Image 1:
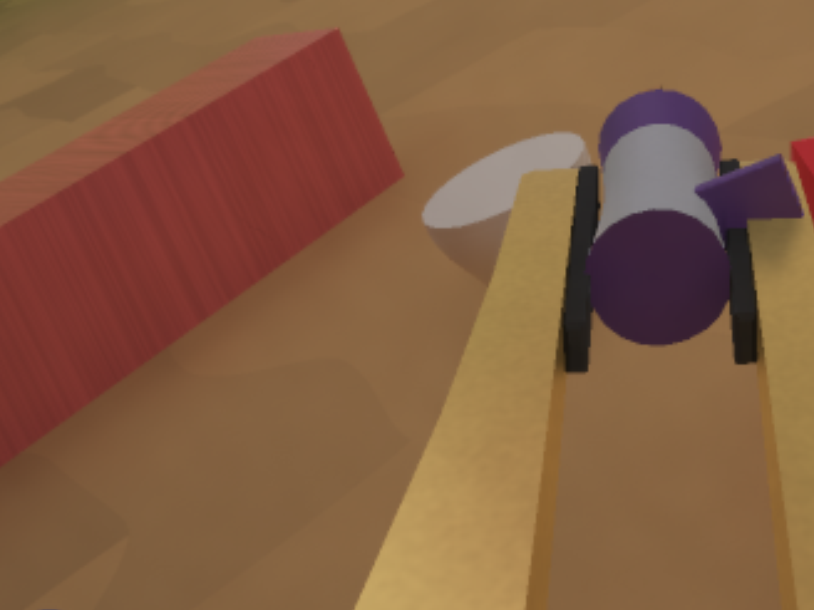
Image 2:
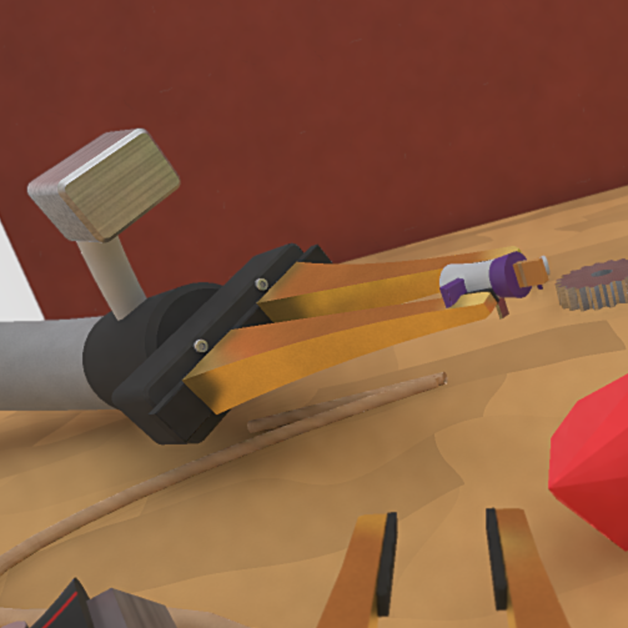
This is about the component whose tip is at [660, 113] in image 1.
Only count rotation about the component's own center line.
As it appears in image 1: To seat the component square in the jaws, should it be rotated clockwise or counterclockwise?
Clockwise
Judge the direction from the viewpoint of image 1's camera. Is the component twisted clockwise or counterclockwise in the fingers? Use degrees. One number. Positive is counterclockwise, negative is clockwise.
+20
